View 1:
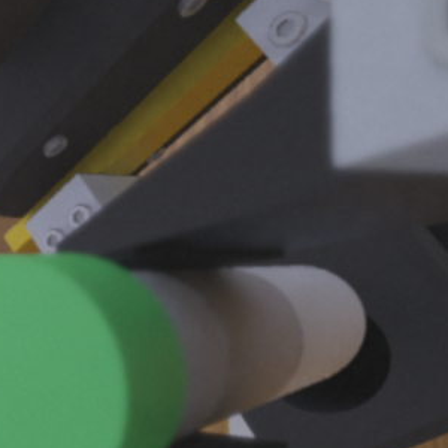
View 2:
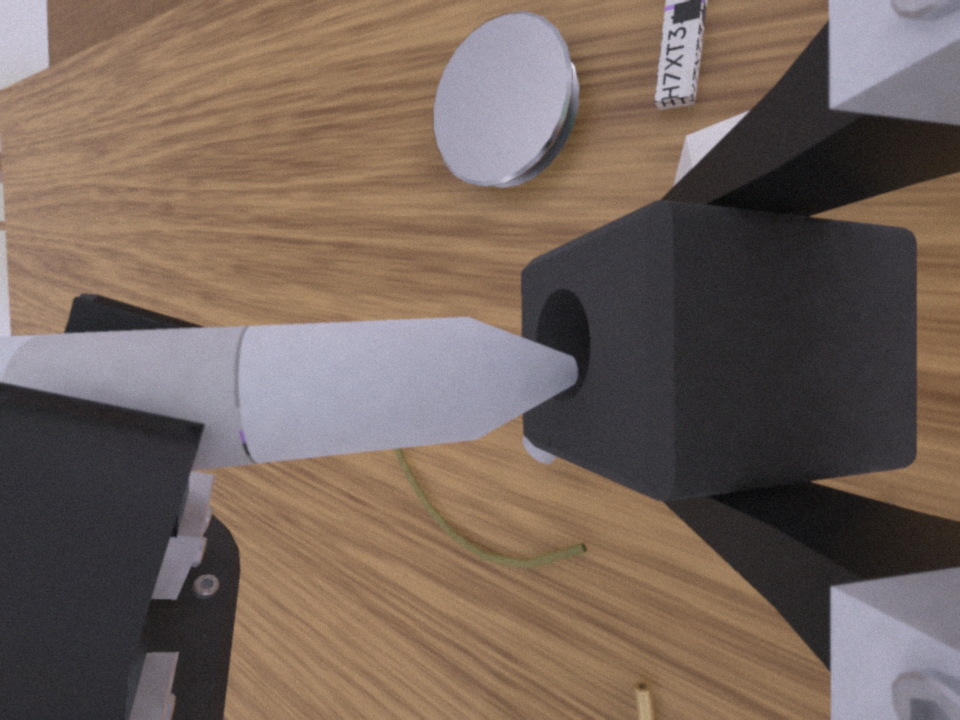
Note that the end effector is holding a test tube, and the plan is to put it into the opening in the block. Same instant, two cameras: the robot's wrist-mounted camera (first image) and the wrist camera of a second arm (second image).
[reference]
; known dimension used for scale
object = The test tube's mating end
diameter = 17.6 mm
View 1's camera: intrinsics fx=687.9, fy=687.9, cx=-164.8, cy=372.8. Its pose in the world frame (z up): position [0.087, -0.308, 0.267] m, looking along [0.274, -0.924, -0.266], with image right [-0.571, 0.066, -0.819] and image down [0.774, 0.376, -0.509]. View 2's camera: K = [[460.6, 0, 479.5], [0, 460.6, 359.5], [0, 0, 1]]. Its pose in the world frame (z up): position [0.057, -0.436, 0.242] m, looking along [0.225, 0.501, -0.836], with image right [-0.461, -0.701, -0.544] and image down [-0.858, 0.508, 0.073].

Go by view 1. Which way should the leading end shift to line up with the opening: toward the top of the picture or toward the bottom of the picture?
down
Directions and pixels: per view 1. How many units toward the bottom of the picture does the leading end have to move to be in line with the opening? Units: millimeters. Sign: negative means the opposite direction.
6
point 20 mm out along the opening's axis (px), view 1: [269, 366]
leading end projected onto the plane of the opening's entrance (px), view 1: [325, 318]
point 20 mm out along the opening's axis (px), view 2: [440, 346]
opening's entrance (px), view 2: [560, 345]
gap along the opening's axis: 1 mm
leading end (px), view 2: [571, 370]
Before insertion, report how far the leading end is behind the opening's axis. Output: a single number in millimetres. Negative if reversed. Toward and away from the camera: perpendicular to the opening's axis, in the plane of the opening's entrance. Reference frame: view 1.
-1
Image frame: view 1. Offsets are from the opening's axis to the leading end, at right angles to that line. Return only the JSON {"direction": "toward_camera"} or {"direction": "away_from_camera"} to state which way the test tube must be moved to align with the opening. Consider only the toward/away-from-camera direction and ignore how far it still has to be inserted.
{"direction": "away_from_camera"}
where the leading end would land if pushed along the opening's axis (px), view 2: [576, 370]
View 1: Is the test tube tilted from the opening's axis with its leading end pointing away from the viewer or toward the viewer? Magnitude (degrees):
4° away
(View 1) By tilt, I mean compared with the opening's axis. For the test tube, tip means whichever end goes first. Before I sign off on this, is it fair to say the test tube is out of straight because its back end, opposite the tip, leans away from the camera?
No
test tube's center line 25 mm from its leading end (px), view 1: [271, 330]
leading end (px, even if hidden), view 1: [323, 318]
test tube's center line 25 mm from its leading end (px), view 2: [405, 382]
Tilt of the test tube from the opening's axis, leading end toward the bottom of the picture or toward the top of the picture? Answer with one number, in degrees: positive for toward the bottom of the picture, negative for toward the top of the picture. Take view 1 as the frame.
-3
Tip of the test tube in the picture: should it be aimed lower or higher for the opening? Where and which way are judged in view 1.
lower
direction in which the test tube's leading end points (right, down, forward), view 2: [0.97, -0.06, 0.24]
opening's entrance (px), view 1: [321, 358]
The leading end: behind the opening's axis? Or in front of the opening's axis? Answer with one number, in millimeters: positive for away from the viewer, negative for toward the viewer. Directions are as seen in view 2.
-5
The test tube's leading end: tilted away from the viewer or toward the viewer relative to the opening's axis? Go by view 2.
toward
